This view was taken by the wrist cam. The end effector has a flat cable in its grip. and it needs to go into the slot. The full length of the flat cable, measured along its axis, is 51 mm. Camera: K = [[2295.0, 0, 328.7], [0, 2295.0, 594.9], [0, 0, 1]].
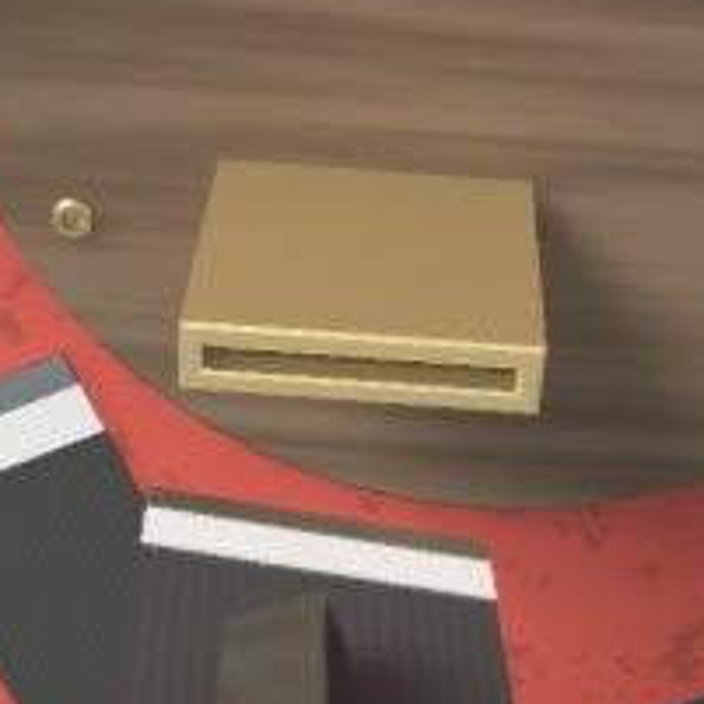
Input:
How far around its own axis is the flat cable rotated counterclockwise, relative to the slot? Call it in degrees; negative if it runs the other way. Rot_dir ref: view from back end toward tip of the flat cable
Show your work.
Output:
Across its tip, its midline runs from [150, 491] to [482, 546]
Matched to the slot, that would run from [148, 511] to [486, 527]
So it's rolled about 7° clockwise
=> -7
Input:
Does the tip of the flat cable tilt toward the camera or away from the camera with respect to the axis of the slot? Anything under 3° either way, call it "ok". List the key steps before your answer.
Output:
If it were straight, the flat cable would be seen about 29° from end-on
It's seen about 24° from end-on
Its back end leans 29 - 24 = 5° toward the camera, so its tip points away from the camera
=> Away
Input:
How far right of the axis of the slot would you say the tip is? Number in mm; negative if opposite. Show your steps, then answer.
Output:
Tip at [317, 519], slot at [360, 370]
Gap along the axis ≈ 27.4 mm
Pushed straight in, it lands at [332, 366]
Its miss has a component of 27.9 px left
Scale that way ≈ 11.38 px/mm
Offset = 27.9 / 11.38 = 2.5 mm
=> -2.5
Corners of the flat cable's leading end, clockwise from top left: [151, 485], [484, 540], [481, 552], [149, 497]
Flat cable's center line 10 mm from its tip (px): [319, 574]
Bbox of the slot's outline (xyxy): [202, 347, 519, 394]
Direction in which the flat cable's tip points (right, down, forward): [-0.02, -0.44, 0.90]
